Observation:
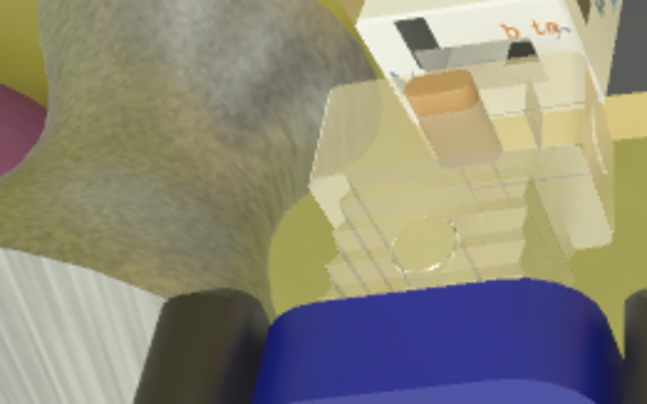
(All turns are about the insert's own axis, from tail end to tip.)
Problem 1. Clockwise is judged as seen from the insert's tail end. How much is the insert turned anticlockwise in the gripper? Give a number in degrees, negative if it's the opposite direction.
+12
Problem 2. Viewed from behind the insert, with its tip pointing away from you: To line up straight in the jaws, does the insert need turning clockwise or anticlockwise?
Clockwise
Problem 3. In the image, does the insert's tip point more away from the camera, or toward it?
Away
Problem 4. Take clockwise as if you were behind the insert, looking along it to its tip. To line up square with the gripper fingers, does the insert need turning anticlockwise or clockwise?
Clockwise
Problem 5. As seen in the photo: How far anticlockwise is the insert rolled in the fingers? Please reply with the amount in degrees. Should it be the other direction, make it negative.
+12
